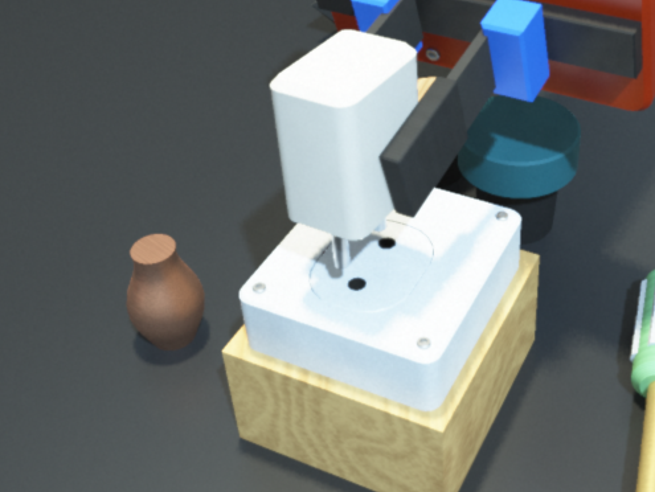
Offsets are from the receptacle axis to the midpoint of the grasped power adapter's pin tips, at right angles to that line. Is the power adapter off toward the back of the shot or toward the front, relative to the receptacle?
Toward the front

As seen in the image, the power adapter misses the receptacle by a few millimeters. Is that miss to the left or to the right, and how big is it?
To the left, 3 mm

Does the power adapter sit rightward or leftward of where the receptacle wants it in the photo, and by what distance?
Leftward, 3 mm

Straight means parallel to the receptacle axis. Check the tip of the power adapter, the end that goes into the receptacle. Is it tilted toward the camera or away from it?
Toward the camera

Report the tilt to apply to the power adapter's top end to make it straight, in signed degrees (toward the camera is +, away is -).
+4.2°

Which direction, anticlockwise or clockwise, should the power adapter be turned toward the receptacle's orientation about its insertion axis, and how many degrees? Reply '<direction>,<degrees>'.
anticlockwise,4.9

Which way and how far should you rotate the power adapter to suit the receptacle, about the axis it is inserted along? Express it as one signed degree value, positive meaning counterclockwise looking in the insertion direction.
+4.9°
